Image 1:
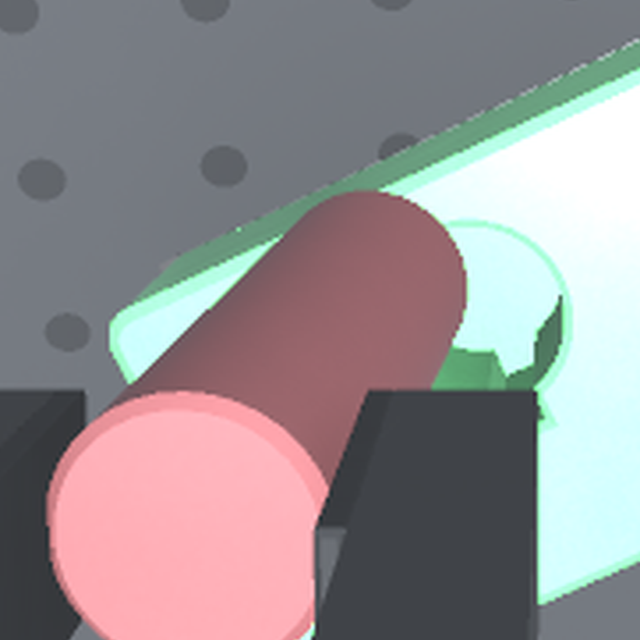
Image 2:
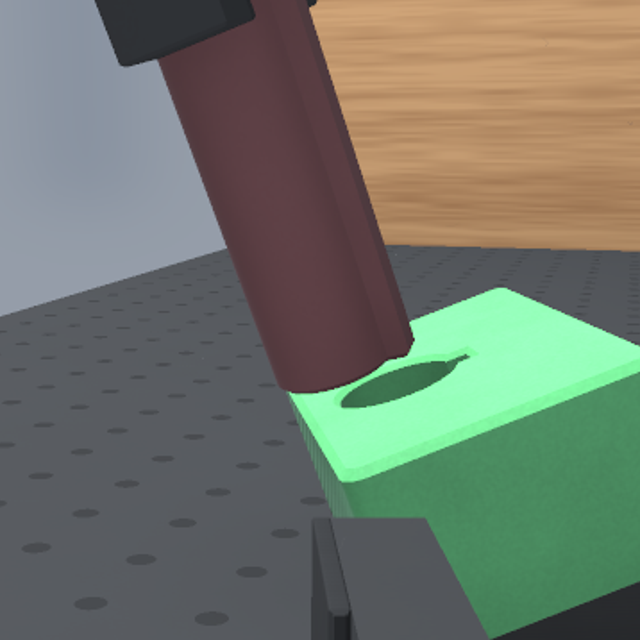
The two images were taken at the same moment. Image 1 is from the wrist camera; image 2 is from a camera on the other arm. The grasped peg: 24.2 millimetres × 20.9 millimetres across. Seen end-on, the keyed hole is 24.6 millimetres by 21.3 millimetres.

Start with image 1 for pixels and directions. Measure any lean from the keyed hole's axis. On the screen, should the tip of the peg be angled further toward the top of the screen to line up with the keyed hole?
No
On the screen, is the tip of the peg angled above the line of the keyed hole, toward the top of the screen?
Yes
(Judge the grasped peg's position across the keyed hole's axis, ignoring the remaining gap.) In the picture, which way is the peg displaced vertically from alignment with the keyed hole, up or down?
Up
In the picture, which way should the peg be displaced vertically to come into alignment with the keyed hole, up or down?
Down
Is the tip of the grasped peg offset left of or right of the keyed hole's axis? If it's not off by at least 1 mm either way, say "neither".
Left
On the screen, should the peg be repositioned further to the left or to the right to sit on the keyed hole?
It should be repositioned further to the right.
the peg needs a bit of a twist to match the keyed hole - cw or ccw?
ccw
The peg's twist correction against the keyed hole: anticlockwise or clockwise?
The twist correction is anticlockwise.
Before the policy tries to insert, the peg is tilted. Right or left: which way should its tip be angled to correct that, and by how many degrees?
Left, 5 degrees
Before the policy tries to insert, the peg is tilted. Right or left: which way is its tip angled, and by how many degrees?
Right, 5 degrees
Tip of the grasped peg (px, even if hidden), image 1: (372, 284)
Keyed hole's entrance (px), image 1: (469, 322)
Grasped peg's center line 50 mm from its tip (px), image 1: (259, 442)
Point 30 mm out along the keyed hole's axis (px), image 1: (454, 396)
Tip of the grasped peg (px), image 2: (336, 368)
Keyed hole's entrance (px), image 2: (395, 380)
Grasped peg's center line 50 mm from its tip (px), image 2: (236, 81)
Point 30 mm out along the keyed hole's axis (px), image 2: (339, 220)
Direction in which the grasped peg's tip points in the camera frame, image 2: [0.34, 0.88, 0.35]
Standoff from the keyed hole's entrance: 7.5 mm
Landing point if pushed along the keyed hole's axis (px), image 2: (351, 408)
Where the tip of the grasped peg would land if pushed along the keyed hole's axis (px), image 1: (379, 269)
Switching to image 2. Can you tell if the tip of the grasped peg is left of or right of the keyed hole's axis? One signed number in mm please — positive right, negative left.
-8.8
